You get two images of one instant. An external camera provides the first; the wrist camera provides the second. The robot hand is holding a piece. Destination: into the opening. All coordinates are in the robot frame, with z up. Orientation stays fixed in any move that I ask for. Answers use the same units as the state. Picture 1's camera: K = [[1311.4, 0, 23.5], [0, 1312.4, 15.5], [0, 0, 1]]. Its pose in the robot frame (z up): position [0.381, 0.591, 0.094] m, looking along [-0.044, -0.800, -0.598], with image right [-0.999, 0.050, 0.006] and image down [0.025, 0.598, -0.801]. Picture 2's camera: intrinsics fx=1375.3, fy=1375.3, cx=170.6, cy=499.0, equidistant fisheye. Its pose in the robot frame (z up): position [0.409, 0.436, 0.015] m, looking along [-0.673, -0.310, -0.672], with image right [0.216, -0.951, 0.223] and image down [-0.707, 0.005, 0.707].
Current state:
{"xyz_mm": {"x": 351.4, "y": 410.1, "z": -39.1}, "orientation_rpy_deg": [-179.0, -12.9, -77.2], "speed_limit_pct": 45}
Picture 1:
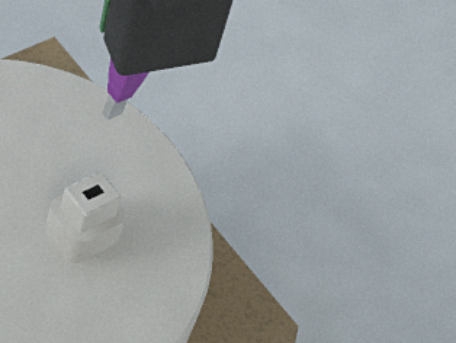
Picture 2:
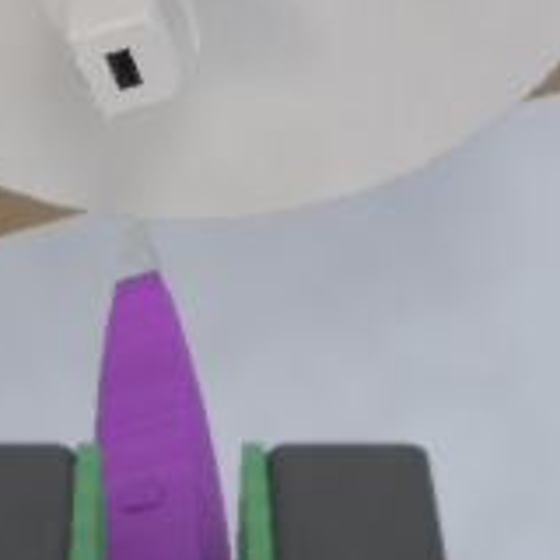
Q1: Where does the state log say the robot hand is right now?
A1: {"x": 351.4, "y": 410.1, "z": -39.1}
